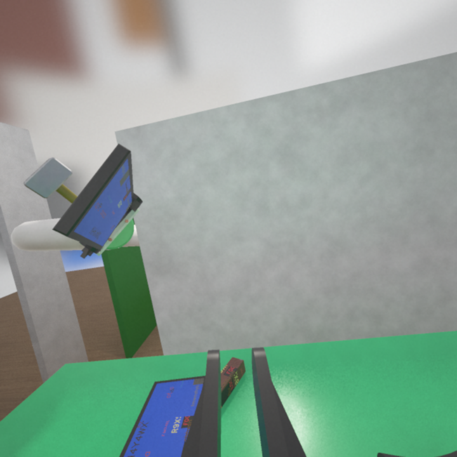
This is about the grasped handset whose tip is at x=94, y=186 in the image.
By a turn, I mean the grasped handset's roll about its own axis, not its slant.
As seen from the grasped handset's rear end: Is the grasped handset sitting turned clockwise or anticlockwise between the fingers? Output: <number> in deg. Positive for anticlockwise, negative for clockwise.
-8
